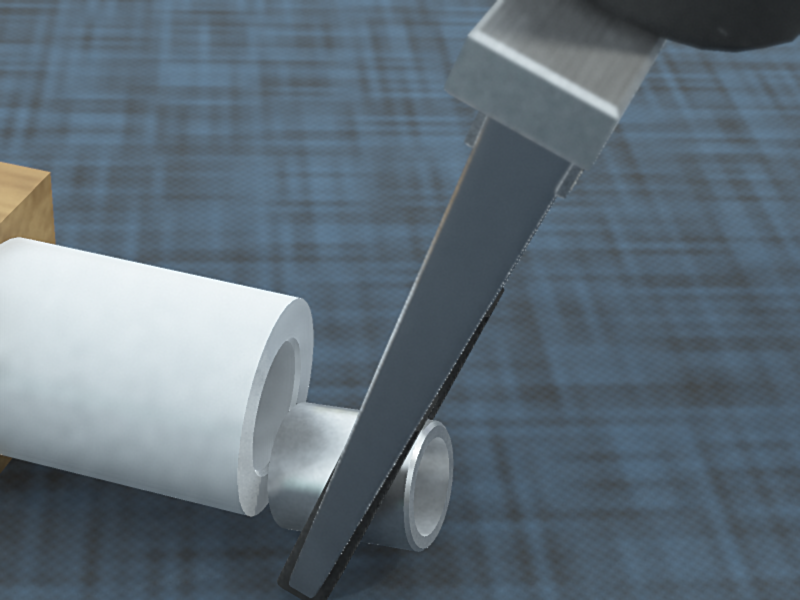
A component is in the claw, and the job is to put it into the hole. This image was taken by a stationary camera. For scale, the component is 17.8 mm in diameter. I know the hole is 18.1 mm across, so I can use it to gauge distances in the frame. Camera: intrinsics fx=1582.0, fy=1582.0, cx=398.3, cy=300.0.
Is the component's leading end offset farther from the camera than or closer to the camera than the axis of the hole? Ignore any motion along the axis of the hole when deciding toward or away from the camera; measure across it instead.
farther

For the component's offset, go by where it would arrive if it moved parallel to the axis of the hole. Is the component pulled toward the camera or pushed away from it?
pushed

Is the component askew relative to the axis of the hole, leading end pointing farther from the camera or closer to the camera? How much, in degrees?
10° farther

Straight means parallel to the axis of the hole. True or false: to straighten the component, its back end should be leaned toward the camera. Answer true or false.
false
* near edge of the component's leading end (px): [269, 461]
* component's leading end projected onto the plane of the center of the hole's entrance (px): [280, 461]
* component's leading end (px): [296, 465]

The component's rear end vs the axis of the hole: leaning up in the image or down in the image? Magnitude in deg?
4° up
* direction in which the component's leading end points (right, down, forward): [-0.93, -0.10, 0.36]

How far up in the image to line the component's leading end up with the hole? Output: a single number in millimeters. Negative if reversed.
7

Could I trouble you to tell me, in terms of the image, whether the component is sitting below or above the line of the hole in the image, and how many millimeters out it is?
Below, 7 mm
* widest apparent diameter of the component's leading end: 128 px
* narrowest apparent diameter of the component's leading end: 52 px
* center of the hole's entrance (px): [277, 407]
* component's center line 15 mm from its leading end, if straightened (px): [399, 490]
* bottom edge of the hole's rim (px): [261, 472]
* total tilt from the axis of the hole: 11°
